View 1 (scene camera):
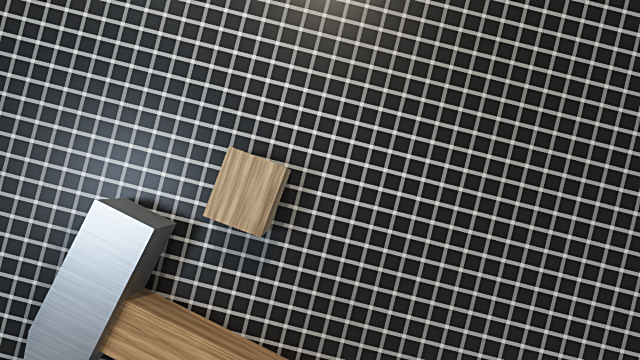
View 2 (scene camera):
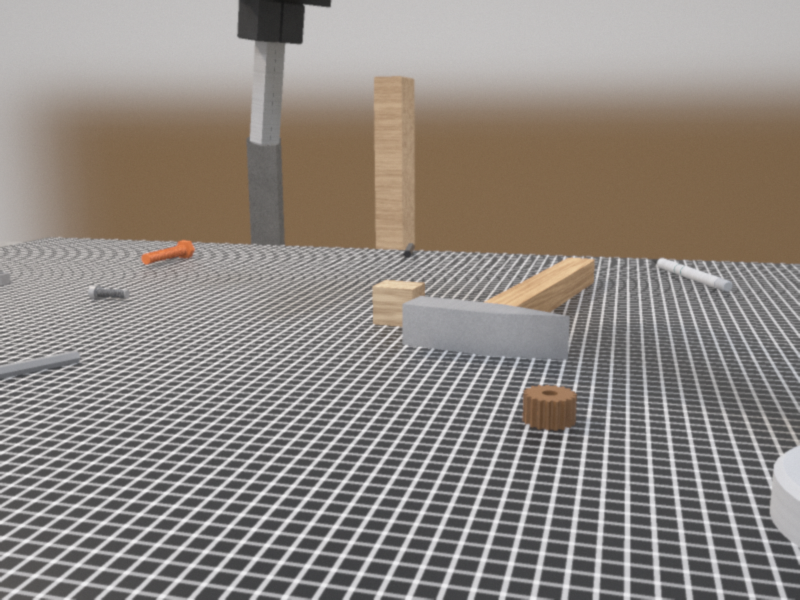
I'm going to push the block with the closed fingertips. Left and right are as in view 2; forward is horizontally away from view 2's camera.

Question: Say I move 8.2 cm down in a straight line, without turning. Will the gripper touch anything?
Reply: No
